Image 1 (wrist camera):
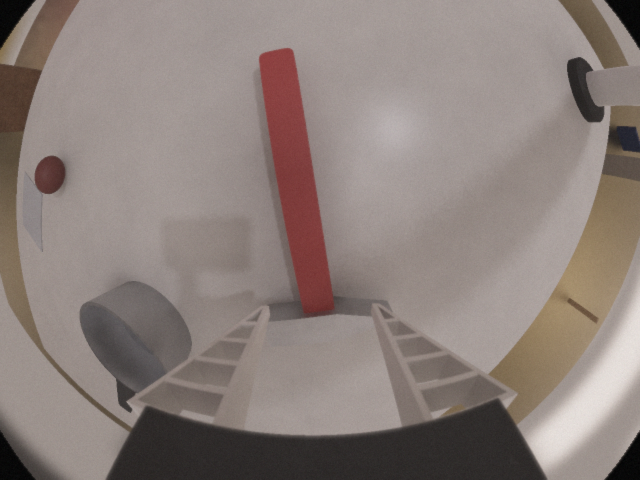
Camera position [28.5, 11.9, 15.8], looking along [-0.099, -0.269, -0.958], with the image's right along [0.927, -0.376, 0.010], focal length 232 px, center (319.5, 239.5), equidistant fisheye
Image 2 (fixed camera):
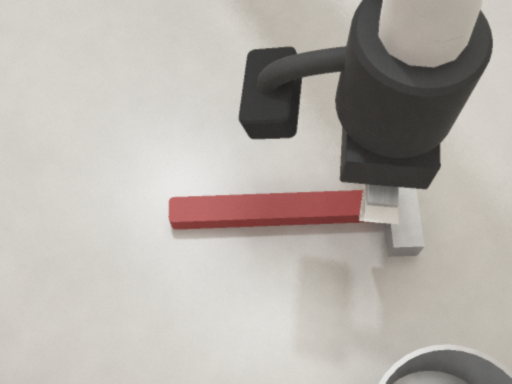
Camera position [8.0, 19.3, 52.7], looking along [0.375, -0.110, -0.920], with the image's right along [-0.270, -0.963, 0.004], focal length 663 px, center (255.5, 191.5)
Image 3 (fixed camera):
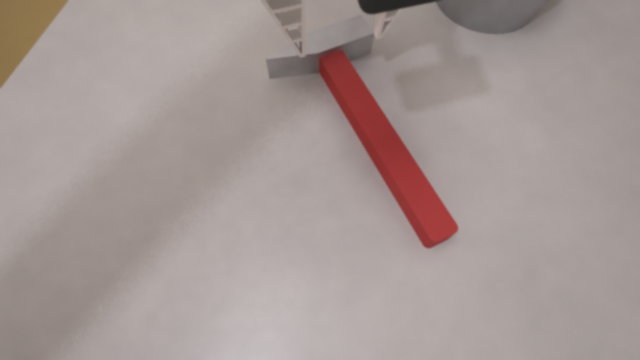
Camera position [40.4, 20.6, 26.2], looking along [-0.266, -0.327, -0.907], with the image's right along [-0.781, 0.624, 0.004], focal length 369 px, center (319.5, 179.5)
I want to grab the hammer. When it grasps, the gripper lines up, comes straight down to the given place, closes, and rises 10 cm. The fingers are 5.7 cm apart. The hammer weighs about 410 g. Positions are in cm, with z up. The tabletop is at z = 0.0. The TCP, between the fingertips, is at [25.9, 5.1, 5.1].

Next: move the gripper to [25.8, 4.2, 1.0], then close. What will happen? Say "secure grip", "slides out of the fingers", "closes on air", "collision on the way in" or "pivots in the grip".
secure grip

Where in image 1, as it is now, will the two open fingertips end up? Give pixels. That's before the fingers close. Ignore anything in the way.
[285, 289] and [363, 288]

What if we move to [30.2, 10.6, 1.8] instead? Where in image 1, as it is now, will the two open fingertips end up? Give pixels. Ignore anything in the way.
[304, 183] and [396, 183]

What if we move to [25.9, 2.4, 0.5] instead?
[296, 304] and [368, 302]

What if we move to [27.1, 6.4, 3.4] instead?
[282, 272] and [378, 269]
